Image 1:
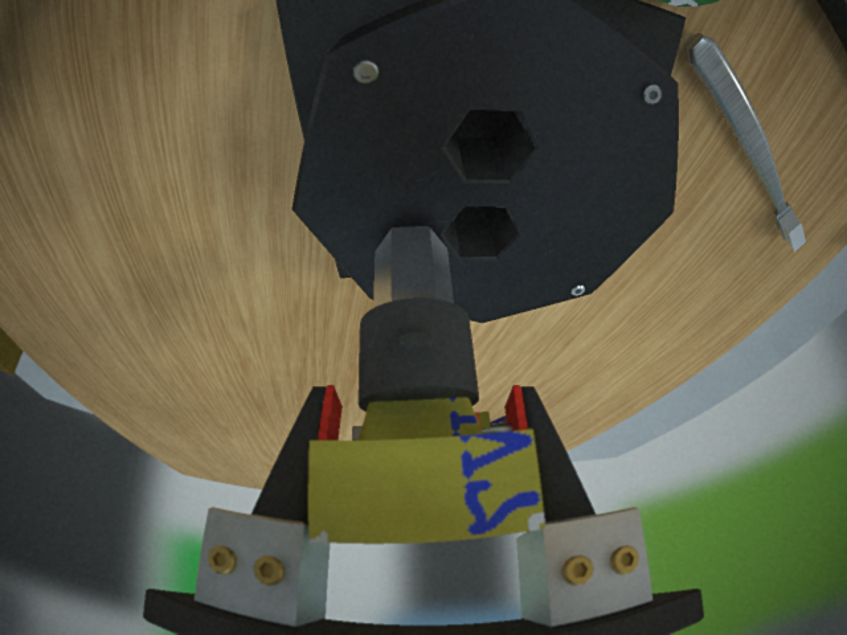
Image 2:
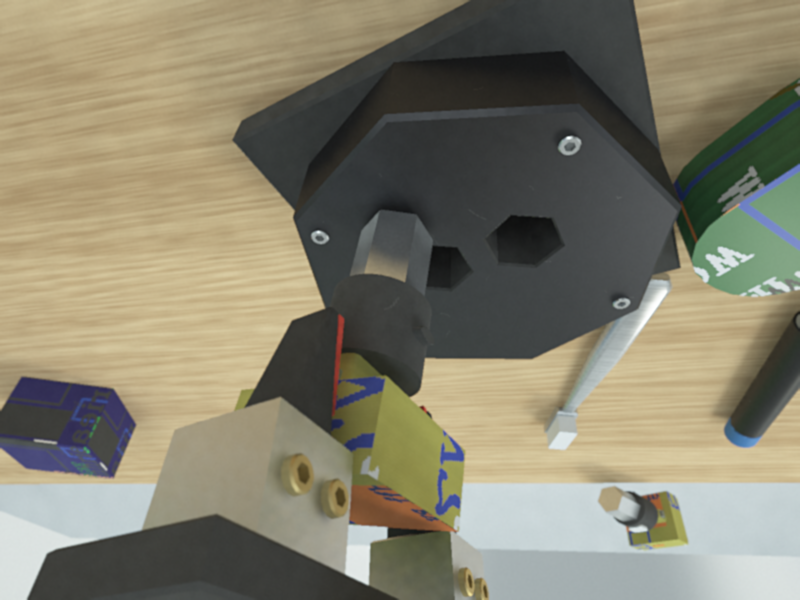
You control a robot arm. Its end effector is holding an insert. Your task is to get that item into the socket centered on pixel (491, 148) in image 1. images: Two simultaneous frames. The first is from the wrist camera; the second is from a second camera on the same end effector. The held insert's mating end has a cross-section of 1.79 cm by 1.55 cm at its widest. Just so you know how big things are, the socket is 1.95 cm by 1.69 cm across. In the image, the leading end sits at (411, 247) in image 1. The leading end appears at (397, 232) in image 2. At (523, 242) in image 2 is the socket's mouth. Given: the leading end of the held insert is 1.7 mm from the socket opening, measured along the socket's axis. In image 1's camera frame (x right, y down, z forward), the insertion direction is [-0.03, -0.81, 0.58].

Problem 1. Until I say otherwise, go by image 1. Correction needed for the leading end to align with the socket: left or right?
Right

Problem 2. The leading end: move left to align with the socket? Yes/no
No

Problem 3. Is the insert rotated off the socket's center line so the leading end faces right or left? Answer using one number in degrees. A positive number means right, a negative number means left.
-0.8

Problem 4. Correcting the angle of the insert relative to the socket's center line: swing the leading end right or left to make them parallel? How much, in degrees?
Right, 0.8°

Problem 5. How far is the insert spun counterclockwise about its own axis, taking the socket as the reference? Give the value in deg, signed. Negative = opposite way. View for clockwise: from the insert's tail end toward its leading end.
-1.1

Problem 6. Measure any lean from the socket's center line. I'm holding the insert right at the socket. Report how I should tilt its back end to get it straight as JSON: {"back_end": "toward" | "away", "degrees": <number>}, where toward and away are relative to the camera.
{"back_end": "toward", "degrees": 6.1}

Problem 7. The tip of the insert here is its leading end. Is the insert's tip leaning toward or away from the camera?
It's leaning toward the camera.

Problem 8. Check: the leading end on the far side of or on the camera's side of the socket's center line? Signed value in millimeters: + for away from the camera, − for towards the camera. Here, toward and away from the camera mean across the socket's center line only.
+24
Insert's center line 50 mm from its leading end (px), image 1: (421, 456)
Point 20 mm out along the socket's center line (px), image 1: (511, 204)
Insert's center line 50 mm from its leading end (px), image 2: (358, 424)
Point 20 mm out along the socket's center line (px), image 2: (530, 304)
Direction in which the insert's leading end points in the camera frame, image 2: [0.15, -0.81, 0.56]
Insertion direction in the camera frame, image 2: [0.07, -0.78, 0.62]
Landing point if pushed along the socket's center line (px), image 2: (398, 228)
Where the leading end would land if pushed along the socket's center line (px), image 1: (411, 242)

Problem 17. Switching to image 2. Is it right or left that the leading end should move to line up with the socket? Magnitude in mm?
Right, 31 mm

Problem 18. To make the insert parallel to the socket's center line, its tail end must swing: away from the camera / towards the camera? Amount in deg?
Towards, 3.7°

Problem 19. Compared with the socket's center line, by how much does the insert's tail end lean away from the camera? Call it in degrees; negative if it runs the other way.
+3.7
